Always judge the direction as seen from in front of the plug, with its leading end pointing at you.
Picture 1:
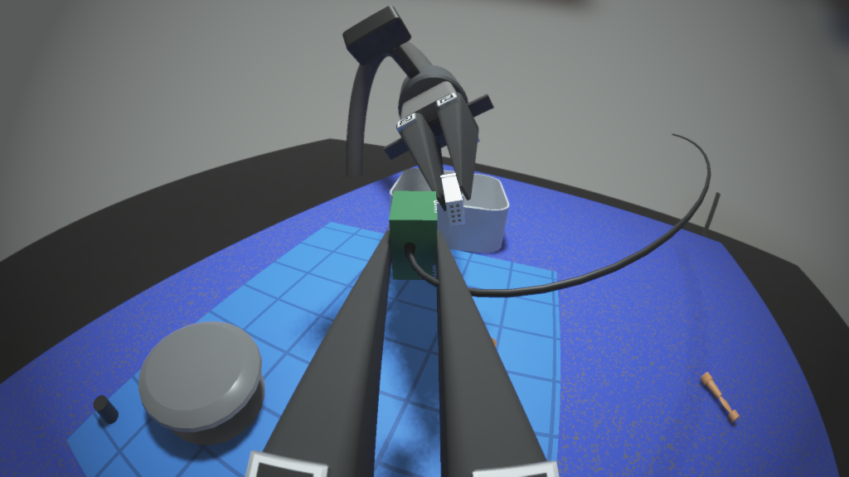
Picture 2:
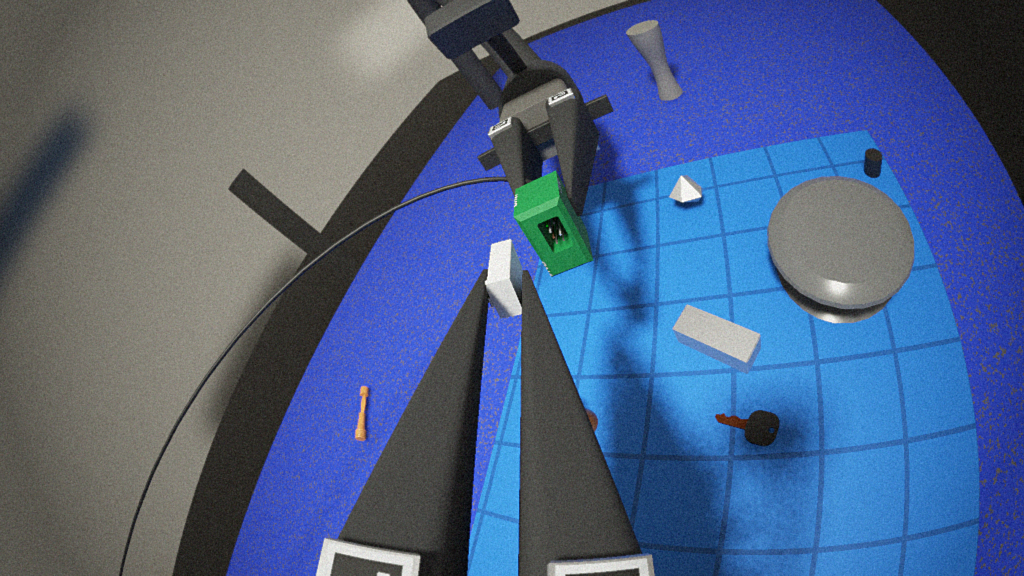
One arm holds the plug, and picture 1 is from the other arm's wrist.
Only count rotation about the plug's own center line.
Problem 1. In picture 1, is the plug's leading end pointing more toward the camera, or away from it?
Toward
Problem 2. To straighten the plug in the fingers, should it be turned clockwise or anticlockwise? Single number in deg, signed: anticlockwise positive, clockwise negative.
+19
